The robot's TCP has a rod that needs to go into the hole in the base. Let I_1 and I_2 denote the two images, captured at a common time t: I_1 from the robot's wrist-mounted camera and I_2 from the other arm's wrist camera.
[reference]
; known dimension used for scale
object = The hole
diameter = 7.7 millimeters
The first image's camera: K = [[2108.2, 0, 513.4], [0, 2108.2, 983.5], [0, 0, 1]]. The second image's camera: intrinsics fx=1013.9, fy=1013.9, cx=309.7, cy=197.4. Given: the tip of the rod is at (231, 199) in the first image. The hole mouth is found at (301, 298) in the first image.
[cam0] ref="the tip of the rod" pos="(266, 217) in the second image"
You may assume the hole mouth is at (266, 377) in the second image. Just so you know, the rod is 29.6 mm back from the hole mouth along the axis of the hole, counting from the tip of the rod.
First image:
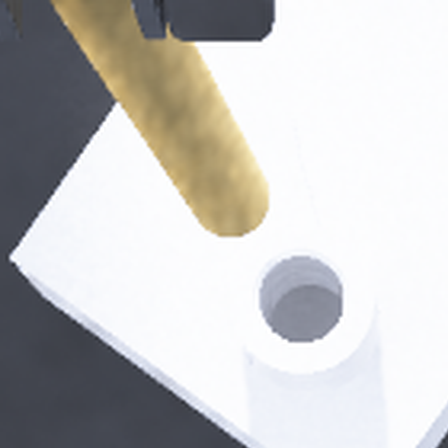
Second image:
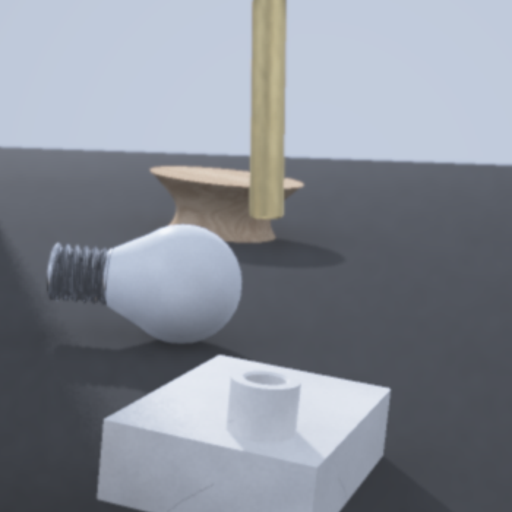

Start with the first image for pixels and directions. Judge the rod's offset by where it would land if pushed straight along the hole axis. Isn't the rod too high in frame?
Yes

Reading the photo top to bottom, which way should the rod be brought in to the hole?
Toward the bottom
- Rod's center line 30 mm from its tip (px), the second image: (268, 49)

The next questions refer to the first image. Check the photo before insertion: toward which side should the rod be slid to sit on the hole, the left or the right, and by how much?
The right, 3 mm

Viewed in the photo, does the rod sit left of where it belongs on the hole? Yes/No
Yes
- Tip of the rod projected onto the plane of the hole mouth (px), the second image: (250, 376)
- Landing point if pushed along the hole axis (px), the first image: (269, 290)

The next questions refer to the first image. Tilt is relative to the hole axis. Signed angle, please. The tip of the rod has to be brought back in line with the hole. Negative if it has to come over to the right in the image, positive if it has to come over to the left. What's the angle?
4.4°

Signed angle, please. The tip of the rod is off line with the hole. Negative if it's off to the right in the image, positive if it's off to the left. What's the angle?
-4.4°
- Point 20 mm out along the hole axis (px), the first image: (281, 241)
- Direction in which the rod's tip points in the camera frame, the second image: [-0.02, 1.00, 0.09]
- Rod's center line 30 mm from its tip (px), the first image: (138, 42)
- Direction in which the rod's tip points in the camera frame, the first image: [0.06, -0.05, 1.00]

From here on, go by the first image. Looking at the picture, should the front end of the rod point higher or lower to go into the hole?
higher

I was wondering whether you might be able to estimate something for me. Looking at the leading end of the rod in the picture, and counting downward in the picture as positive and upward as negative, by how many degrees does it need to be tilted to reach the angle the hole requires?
-2.5°
